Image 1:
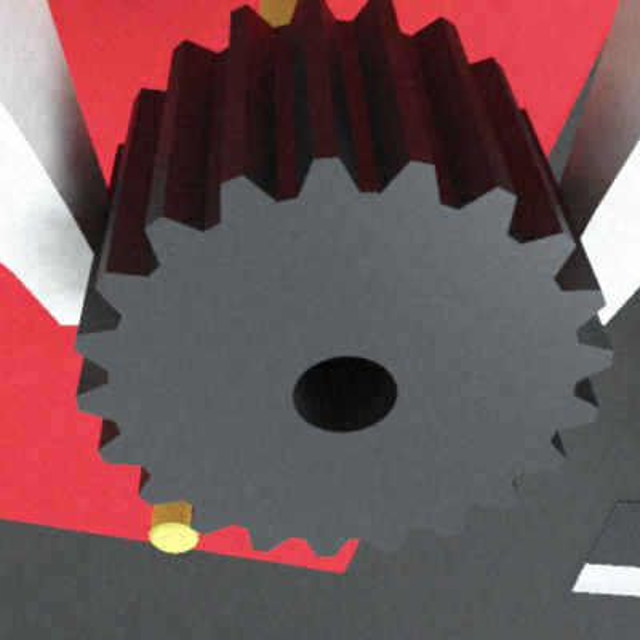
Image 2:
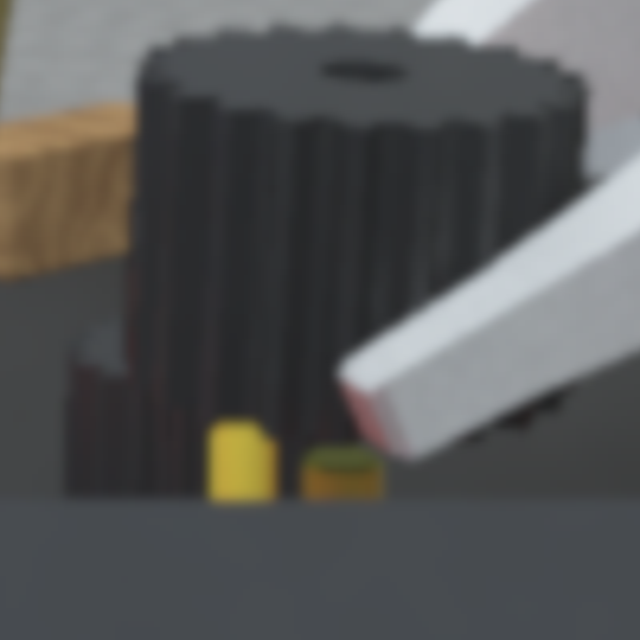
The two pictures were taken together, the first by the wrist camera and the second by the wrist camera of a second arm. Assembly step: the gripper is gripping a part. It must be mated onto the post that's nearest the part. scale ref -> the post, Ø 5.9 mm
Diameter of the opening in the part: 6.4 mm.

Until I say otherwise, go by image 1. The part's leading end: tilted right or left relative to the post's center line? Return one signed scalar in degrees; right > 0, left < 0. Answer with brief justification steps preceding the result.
Leading end at (327, 202)
20 mm back along its center line: (343, 377)
If it were straight, that would be at (326, 382)
The difference has a component of 16.6 px right
At about 16.02 px/mm, that's 16.6 / 16.02 = 1.0 mm
Its back end leans asin(1.0 / 20) = 3° that way, so its leading end points left
Answer: -3
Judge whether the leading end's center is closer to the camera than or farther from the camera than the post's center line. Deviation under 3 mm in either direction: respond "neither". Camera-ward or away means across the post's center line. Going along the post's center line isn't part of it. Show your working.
Image 1: leading end at (327, 202), post at (279, 134)
Image 2: leading end at (346, 370), post at (343, 456)
Let g be the gap along the axis, d the offset away from image 1's camera, and s the offset to the right in image 1
s ≈ 4.0 mm
In image 1 it looks 4.8 mm out along the axis: 0.5 g + 0.87 d - 0.04 s = 4.8
In image 2 it looks 5.9 mm out along the axis: 0.95 g - 0.11 d - 0.28 s = 5.9
Solving: g = 7.5 mm, d = 1.4 mm
Answer: neither
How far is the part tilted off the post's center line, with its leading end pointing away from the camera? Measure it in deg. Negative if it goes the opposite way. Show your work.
Leading end at (327, 202)
20 mm back along its center line: (343, 377)
If it were straight, that would be at (326, 382)
The difference has a component of 6.1 px closer to the camera
At about 11.58 px/mm, that's 6.1 / 11.58 = 0.5 mm
Its back end leans asin(0.5 / 20) = 1° that way, so its leading end points farther from the camera
Answer: 1
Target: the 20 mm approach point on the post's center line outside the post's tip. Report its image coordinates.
(268, 287)
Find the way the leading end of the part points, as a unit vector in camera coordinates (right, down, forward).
[-0.05, -0.69, 0.72]
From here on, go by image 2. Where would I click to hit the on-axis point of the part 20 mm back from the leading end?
(362, 94)
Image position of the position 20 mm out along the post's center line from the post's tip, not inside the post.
(346, 183)
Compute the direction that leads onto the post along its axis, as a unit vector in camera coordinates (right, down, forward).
[-0.01, 1.00, 0.01]
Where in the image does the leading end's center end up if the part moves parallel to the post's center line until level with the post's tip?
(345, 474)
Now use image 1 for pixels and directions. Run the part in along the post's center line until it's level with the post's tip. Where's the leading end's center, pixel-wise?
(327, 151)
